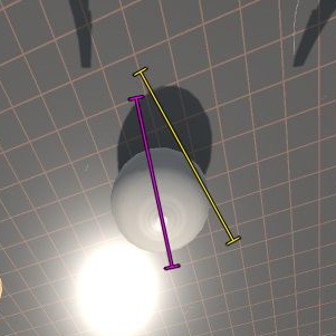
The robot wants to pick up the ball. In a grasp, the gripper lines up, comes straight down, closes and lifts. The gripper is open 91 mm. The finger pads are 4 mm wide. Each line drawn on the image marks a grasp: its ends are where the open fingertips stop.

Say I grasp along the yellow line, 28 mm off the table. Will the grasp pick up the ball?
No.
